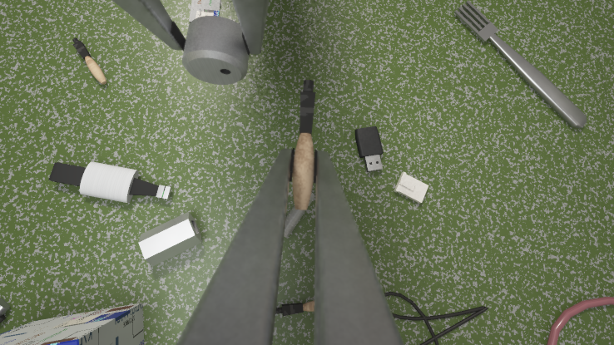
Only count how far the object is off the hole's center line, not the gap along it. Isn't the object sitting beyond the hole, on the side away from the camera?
No

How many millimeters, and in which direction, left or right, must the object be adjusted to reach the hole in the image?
31 mm, left

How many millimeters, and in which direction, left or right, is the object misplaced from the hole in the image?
31 mm, right

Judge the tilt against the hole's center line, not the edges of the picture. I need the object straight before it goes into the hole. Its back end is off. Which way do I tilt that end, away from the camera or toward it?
Toward the camera.

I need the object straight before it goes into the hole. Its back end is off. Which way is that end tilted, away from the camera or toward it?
Away from the camera.

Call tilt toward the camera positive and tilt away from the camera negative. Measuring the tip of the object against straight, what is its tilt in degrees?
+9°
